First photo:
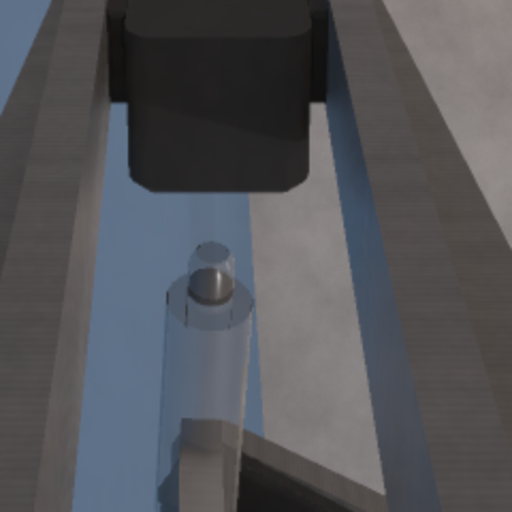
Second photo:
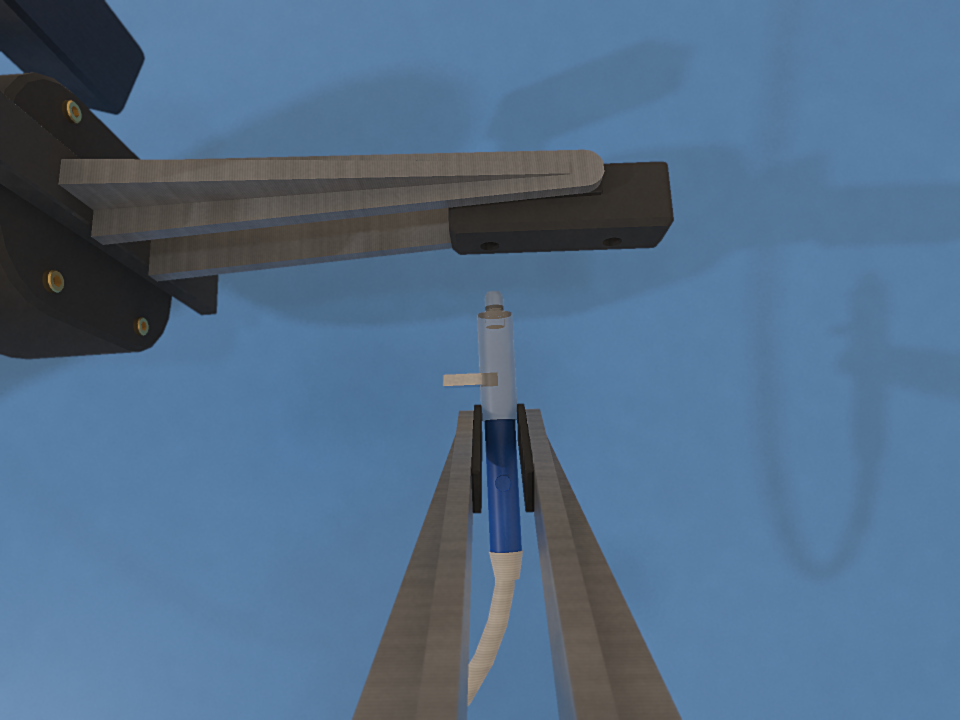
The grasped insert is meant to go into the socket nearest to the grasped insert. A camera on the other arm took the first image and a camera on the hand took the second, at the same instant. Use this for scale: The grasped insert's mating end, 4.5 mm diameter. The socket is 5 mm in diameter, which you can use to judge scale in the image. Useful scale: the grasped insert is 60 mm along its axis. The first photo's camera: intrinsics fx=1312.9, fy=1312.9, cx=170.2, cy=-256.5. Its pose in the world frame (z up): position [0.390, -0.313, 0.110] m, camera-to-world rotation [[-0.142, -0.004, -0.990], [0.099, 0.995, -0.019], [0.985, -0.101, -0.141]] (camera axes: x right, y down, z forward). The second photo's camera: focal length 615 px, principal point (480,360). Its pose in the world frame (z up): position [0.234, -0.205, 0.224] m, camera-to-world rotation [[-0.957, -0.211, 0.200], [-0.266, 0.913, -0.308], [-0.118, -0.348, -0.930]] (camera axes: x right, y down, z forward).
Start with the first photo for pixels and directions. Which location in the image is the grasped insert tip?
(212,252)
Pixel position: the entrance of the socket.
(199,140)
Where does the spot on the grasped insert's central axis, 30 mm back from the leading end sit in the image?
(196,497)
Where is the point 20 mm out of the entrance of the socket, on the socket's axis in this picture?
(200,319)
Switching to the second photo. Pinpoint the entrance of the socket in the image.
(489,246)
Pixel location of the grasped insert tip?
(493,292)
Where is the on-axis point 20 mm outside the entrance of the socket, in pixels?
(492,323)
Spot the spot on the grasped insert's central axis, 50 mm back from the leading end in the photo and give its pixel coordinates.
(503,504)
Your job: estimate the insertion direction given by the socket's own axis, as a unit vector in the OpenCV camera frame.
[-0.03, -0.97, 0.24]
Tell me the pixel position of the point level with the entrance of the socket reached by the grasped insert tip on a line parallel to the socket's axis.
(491,244)
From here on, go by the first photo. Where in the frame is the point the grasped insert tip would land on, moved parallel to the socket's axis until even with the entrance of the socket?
(211,137)
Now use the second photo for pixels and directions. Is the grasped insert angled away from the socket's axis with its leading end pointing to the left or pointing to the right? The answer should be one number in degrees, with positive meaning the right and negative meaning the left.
-1
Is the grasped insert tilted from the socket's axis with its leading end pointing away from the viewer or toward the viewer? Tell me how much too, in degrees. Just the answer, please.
toward, 4°
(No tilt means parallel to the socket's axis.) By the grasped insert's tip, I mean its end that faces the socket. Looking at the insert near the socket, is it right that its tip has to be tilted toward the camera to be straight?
No
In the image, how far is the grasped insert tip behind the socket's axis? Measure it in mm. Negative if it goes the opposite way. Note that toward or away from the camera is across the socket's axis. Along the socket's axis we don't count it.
-1.2
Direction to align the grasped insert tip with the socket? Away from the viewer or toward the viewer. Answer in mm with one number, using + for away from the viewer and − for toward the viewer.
1.2
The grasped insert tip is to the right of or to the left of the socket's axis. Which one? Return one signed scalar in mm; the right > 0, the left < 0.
0.5
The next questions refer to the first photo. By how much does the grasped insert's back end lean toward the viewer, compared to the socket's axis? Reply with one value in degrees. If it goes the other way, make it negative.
-1
